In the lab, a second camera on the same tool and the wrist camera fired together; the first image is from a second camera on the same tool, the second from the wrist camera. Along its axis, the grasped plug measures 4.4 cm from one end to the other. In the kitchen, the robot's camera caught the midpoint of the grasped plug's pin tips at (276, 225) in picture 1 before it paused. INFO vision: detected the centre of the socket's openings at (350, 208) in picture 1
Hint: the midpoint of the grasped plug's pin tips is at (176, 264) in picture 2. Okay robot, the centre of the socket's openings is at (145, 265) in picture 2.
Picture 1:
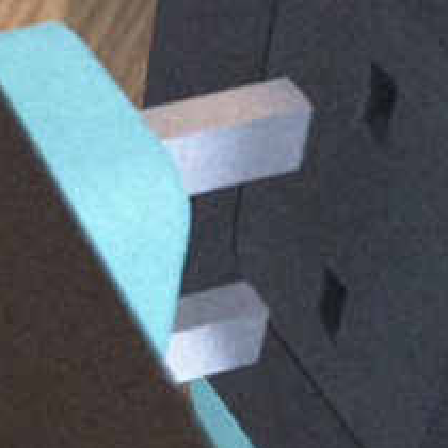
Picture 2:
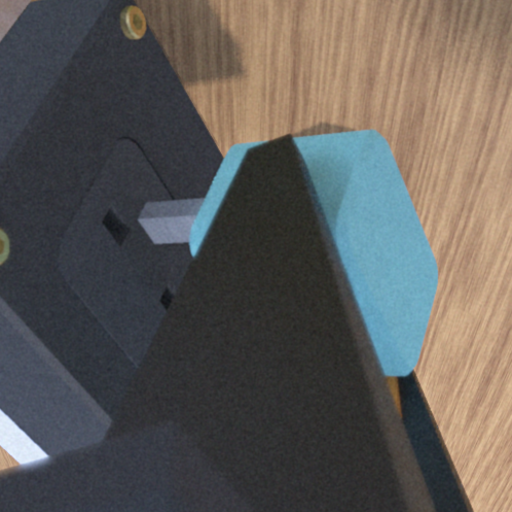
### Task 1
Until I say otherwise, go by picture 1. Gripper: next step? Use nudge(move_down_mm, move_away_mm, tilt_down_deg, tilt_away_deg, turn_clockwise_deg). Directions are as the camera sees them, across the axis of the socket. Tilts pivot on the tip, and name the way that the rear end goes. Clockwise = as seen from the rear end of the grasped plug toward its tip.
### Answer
nudge(0.1, -0.1, 0, 0, 0)
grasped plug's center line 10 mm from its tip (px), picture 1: (169, 251)
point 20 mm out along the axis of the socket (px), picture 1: (138, 260)
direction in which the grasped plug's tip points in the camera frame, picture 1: [0.95, -0.23, 0.23]
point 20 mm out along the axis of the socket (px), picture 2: (236, 262)
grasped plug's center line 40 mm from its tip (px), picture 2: (377, 257)
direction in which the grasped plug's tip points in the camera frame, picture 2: [-0.87, 0.02, 0.48]
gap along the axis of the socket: 7 mm
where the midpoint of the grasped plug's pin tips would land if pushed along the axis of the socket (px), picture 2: (145, 265)
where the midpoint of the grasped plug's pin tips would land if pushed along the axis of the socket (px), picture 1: (349, 207)
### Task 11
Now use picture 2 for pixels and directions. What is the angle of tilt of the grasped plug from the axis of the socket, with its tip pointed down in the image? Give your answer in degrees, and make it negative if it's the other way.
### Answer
0
